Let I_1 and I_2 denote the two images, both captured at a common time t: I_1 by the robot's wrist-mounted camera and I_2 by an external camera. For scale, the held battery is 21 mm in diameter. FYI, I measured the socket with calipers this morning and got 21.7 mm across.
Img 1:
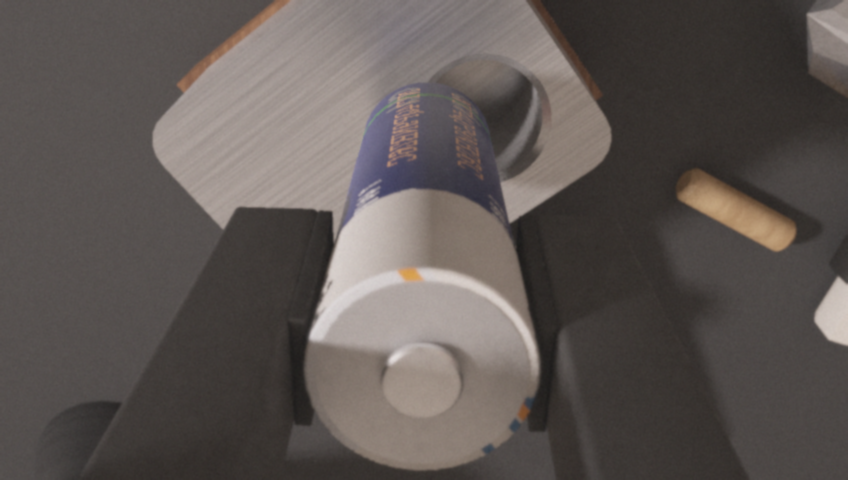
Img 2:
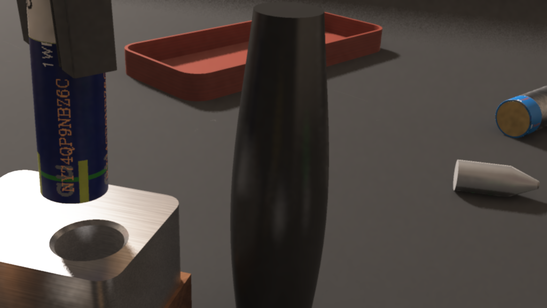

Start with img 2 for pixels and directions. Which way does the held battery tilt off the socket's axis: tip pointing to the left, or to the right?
left
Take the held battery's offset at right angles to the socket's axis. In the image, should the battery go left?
No
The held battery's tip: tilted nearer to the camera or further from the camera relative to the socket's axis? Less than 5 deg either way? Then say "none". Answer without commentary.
none
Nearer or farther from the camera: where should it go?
nearer
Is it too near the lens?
No
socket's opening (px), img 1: [482, 121]
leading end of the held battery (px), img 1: [426, 144]
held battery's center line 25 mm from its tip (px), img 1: [425, 198]
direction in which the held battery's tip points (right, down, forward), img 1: [0.01, -0.40, 0.92]
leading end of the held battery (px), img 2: [74, 189]
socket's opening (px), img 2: [89, 239]
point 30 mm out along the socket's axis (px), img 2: [81, 153]
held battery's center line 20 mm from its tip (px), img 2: [71, 131]
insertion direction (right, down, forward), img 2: [-0.04, 0.90, 0.43]
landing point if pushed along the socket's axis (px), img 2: [78, 225]
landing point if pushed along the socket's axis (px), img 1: [427, 119]
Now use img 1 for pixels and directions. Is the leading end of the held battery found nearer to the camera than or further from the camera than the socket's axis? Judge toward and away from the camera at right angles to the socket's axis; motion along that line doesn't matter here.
nearer
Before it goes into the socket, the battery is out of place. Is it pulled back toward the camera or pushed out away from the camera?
Pulled back
